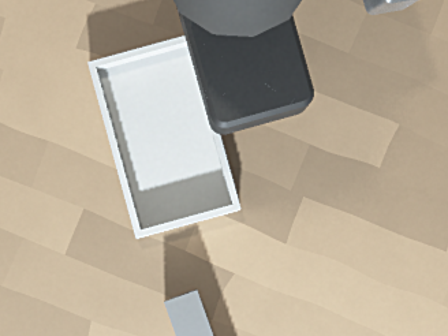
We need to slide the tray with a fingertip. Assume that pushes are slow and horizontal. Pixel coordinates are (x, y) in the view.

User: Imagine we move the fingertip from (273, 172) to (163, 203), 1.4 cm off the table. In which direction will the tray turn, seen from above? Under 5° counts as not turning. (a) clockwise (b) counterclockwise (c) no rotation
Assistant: a
